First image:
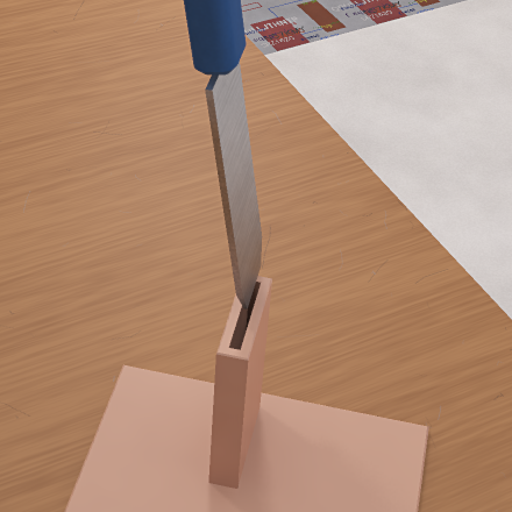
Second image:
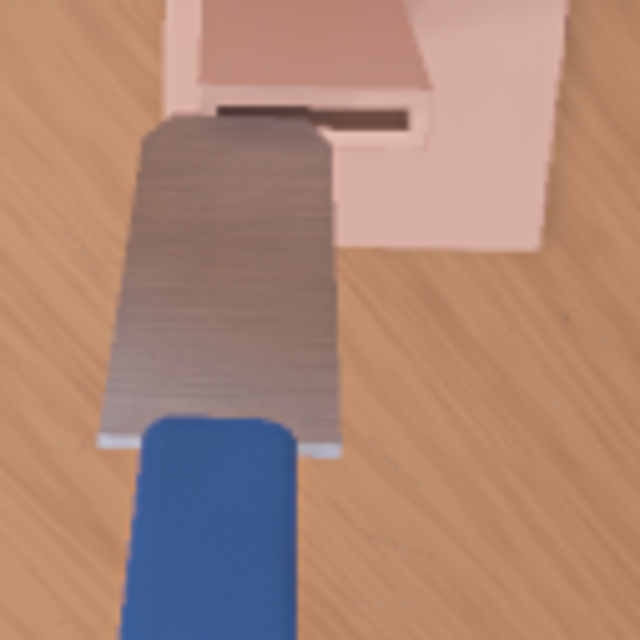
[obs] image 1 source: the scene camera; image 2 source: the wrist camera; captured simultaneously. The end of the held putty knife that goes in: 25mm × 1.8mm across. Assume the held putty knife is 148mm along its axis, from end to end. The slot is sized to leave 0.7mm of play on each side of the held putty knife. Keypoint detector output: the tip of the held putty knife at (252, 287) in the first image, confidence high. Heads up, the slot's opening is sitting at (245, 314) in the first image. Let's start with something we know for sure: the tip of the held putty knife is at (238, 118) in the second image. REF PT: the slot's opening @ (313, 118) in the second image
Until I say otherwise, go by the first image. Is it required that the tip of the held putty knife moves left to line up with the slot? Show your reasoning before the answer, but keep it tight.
Tip at (252, 287), slot at (245, 314)
Gap along the axis ≈ 0.4 mm
Pushed straight in, it lands at (252, 288)
Its miss has a component of 5.1 px right
Scale that way ≈ 3.68 px/mm
Offset = 5.1 / 3.68 = 1.4 mm
Final answer: yes

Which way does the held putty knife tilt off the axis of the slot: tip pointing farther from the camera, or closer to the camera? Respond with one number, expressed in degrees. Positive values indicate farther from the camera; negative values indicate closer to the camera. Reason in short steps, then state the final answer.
If it were straight, the held putty knife would be seen about 46° from end-on
It's seen about 50° from end-on
Its back end leans 50 - 46 = 4° farther from the camera, so its tip points closer to the camera
Final answer: -4

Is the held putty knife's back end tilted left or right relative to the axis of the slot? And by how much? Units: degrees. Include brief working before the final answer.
Tip at (252, 287)
50 mm back along its center line: (231, 135)
If it were straight, that would be at (264, 142)
The difference has a component of 33.8 px left
At about 4.03 px/mm, that's 33.8 / 4.03 = 8.4 mm
Its back end leans asin(8.4 / 50) = 10° that way, so its tip points right
Final answer: 10 degrees left

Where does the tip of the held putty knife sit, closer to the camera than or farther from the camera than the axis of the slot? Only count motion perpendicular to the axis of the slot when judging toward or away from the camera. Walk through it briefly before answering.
The first image: tip at (252, 287), slot at (245, 314)
The second image: tip at (238, 118), slot at (313, 118)
Let g be the gap along the axis, d the offset away from the first image's camera, and s the offset to the right in the first image
s ≈ 1.4 mm
In the first image it looks 7.5 mm out along the axis: 0.7 g + 0.71 d = 7.5
In the second image it looks -10.1 mm across the axis (right is positive): -1.0 d + 0.02 s = -10.1
Solving: g = 0.4 mm, d = 10.1 mm
Final answer: farther
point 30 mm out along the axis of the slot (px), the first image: (252, 230)
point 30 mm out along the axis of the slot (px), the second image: (323, 196)
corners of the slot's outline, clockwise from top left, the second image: (216, 104), (411, 109), (410, 131), (216, 126)
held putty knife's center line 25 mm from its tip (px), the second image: (232, 214)
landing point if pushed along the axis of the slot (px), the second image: (238, 117)

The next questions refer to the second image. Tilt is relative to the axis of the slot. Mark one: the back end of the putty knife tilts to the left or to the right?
left

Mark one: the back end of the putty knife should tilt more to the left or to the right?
right
